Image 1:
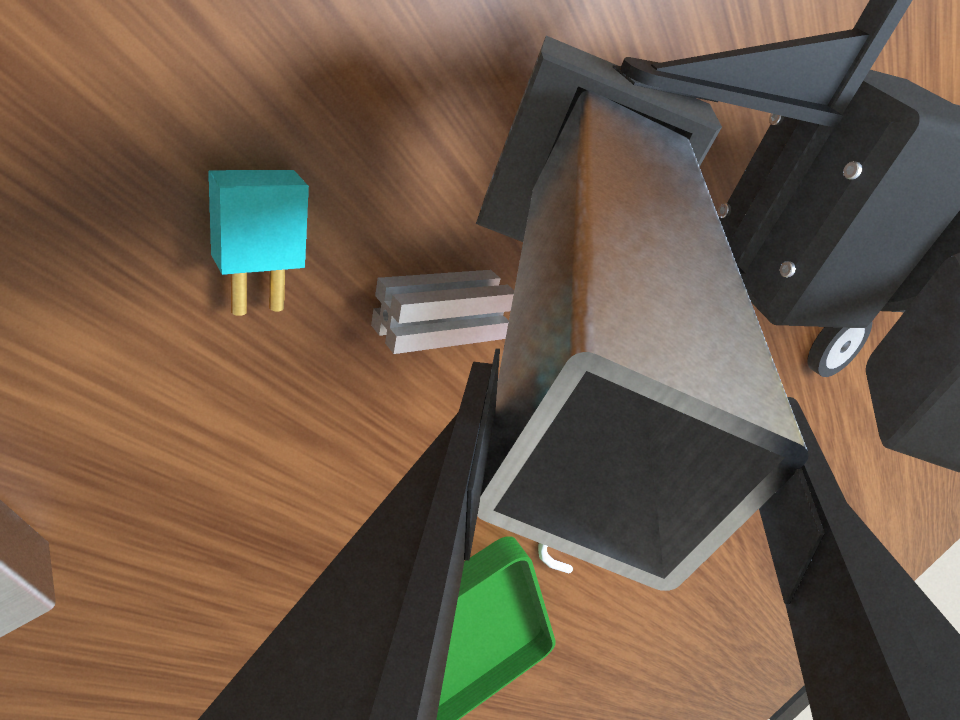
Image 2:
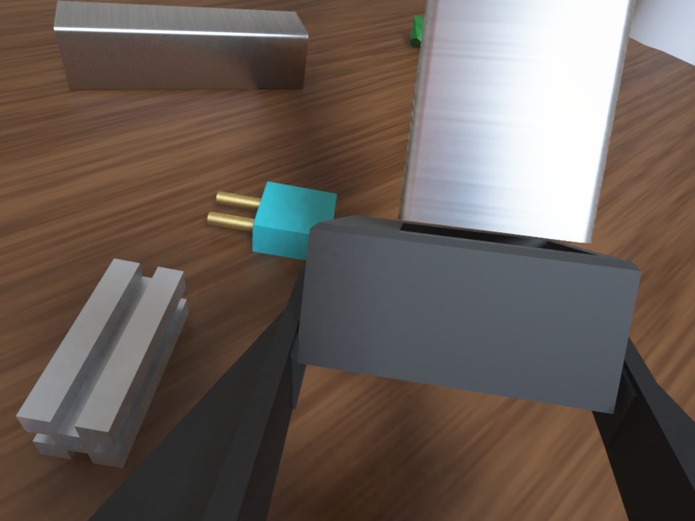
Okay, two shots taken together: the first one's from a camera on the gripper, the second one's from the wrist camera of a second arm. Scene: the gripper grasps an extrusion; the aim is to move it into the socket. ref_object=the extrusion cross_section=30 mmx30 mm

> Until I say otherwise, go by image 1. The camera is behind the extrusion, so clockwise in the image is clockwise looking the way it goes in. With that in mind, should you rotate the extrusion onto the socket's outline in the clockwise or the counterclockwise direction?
Rotate it in the counterclockwise direction.
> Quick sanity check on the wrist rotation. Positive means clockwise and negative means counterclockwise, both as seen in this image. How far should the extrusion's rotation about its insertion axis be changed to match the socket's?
-4°
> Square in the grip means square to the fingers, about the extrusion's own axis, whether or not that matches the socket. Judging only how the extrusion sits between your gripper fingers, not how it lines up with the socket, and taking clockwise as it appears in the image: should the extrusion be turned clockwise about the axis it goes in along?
No
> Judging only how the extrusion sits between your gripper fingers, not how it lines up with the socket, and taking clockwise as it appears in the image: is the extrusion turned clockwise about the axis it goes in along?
Yes
